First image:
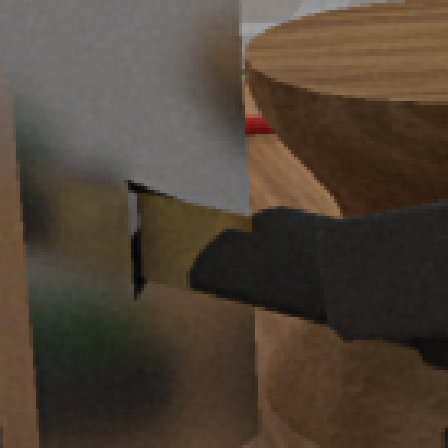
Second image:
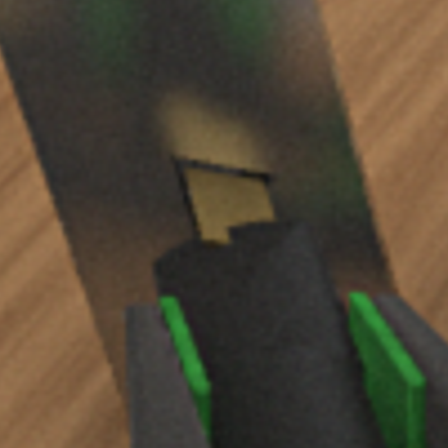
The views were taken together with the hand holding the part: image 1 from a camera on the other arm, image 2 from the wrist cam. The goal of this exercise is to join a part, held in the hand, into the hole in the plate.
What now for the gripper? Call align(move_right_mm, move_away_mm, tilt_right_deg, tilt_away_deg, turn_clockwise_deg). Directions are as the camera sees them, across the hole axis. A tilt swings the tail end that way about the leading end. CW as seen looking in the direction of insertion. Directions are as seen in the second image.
align(0.0, 0.3, 0, -1, 0)
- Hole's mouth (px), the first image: (154, 229)
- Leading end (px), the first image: (155, 226)
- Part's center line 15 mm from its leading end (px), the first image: (274, 255)
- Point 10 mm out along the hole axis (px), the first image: (231, 246)
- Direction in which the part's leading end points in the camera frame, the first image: [-0.80, -0.09, 0.59]
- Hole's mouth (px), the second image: (216, 192)
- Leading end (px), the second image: (216, 191)
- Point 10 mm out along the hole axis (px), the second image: (230, 241)
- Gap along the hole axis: 0 mm
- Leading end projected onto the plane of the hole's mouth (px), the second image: (216, 190)
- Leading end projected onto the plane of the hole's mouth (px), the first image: (153, 226)
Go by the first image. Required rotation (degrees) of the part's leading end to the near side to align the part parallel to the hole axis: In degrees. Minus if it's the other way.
0
